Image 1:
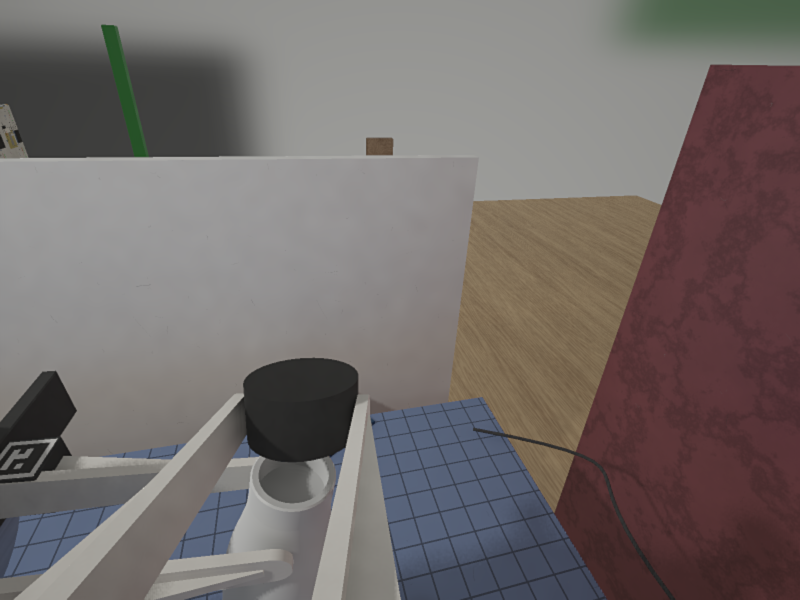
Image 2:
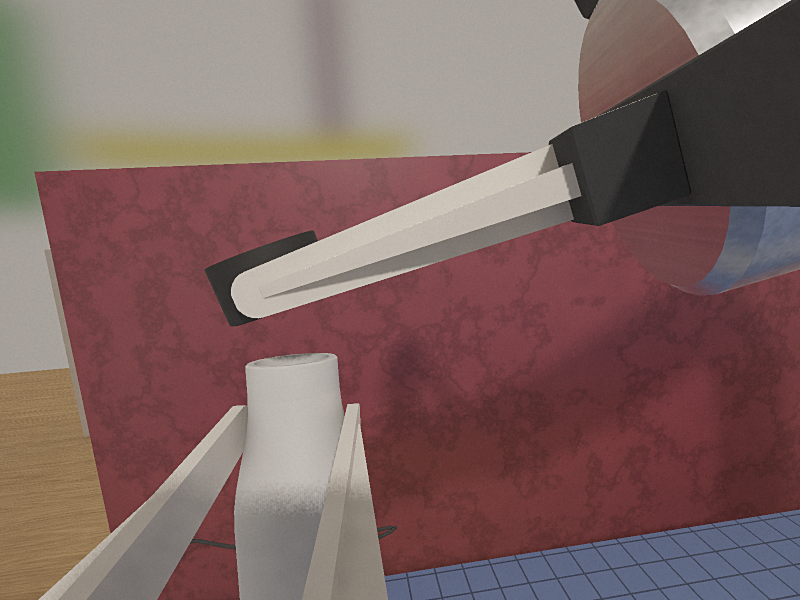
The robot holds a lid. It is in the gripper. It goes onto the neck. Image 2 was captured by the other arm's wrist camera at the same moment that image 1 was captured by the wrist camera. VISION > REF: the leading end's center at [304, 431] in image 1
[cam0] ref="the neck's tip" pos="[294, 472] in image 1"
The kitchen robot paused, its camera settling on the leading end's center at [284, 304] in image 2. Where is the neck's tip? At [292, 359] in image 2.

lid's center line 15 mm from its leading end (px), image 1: [302, 383]
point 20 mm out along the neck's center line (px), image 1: [301, 424]
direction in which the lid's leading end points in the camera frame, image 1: [-0.01, 0.98, 0.21]
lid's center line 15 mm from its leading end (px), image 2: [263, 256]
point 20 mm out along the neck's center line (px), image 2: [287, 291]
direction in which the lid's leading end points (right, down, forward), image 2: [0.34, 0.92, 0.17]
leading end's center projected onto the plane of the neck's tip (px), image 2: [288, 359]
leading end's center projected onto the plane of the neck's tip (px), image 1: [298, 468]
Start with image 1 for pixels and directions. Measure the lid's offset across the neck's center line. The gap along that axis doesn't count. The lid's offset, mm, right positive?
1.1 mm
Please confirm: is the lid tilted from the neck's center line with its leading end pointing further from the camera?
no
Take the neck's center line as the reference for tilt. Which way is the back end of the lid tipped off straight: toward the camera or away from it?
The back end is tipped away from the camera.
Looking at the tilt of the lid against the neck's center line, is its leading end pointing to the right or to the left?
right
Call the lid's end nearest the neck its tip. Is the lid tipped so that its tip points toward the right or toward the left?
Its tip points toward the right.
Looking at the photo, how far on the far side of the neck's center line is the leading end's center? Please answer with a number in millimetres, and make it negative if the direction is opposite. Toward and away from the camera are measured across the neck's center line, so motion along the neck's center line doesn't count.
+1.5
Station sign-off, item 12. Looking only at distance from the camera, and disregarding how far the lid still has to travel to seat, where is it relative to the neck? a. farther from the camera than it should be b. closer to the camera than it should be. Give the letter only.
a
